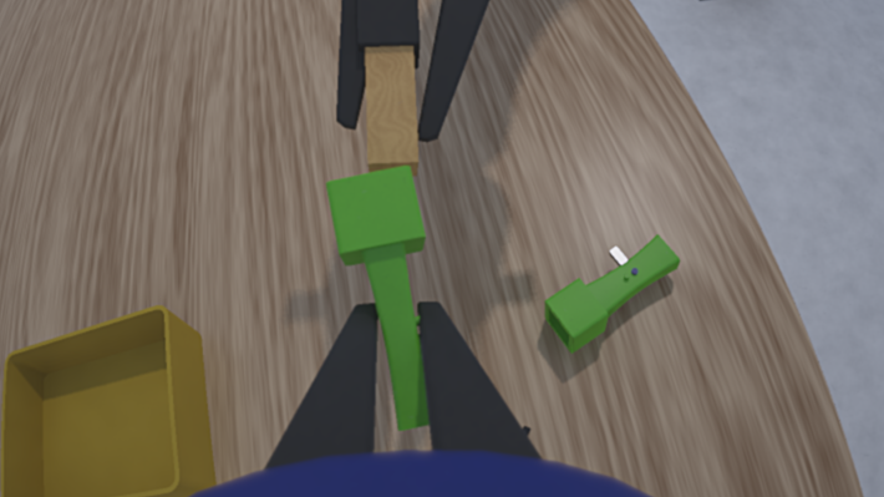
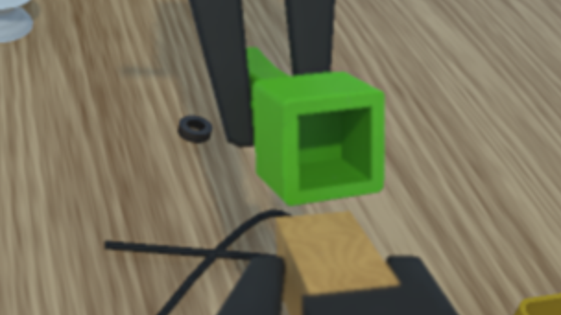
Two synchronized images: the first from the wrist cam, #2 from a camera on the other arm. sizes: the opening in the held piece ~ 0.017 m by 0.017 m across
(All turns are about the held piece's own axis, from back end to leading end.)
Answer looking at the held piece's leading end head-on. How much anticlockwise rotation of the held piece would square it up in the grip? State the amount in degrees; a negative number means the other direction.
0
